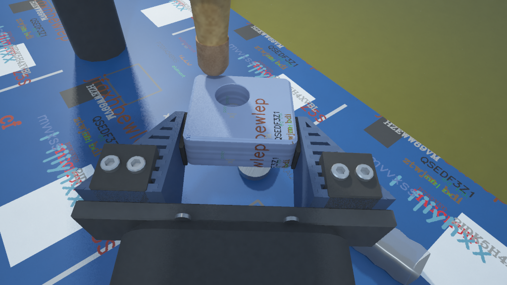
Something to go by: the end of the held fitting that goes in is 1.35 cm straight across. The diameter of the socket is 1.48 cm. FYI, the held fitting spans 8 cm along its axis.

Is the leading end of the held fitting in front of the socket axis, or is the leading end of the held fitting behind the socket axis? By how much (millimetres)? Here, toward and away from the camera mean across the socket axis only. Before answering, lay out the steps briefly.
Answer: Tip at [213, 69], socket at [232, 94]
Gap along the axis ≈ 2.8 mm
Pushed straight in, it lands at [214, 74]
Its miss has a component of 20.4 px away from the viewer
Scale that way ≈ 1.44 px/mm
Offset = 20.4 / 1.44 = 14.2 mm
=> 14.2 mm behind

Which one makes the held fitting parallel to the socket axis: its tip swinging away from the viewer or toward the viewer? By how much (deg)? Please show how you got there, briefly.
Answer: If it were straight, the held fitting would be seen about 55° from end-on
It's seen about 55° from end-on
Its tail end leans 55 - 55 = 0°
=> 0 deg

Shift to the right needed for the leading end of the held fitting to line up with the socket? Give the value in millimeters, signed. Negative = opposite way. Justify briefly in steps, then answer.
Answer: Tip at [213, 69], socket at [232, 94]
Gap along the axis ≈ 2.8 mm
Pushed straight in, it lands at [214, 74]
Its miss has a component of 18.0 px to the left
Scale that way ≈ 2.3 px/mm
Offset = 18.0 / 2.3 = 7.8 mm
=> +7.8

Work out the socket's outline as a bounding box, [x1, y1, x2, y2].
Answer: [214, 83, 249, 106]

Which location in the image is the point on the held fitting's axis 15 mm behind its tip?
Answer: [212, 38]

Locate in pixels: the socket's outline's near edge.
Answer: [233, 106]

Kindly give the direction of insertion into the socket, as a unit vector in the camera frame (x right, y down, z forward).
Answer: [-0.06, 0.66, 0.75]
